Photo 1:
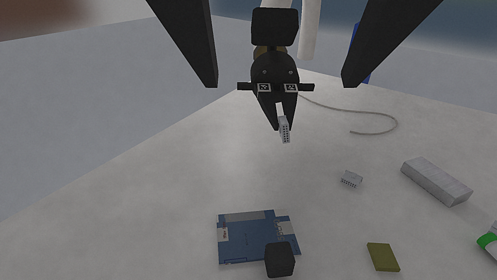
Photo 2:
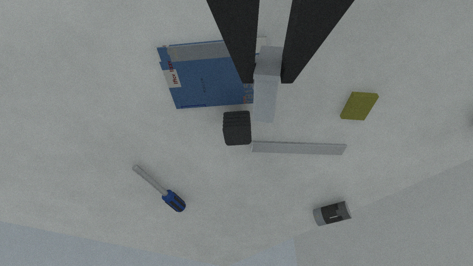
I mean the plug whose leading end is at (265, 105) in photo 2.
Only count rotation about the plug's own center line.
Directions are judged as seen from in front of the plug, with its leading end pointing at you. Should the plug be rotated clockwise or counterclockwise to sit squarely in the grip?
clockwise
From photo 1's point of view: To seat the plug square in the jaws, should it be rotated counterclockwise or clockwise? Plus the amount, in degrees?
clockwise, 10 deg
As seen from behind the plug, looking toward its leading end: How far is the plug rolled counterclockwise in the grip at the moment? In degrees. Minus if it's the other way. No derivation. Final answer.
-10
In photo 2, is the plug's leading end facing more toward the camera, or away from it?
away
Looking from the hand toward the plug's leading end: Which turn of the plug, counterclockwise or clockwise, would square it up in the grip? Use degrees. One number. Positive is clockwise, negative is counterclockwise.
-10
